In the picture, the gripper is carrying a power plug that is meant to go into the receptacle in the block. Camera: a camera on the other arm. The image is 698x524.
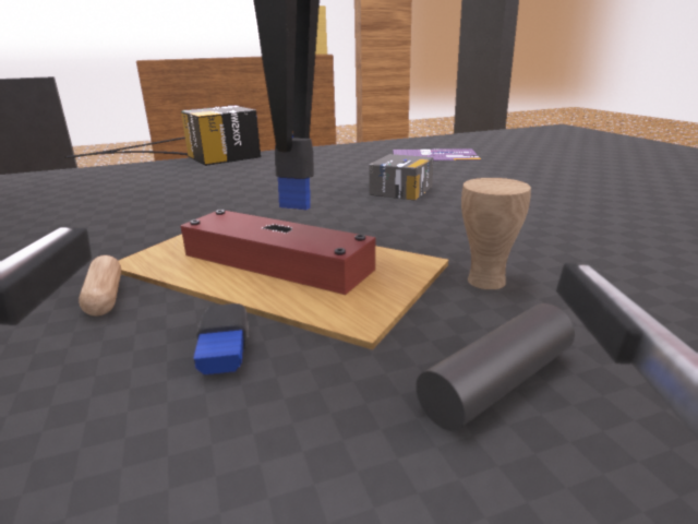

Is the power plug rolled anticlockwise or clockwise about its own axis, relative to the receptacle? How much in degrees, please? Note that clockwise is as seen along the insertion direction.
6.2° anticlockwise
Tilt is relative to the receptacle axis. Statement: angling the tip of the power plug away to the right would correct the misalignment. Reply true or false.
true
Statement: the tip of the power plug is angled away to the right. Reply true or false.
false
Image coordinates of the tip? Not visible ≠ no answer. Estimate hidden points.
(296, 207)
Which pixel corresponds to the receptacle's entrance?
(278, 228)
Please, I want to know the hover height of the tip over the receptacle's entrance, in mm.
11.7
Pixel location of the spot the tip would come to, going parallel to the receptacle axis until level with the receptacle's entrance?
(297, 229)
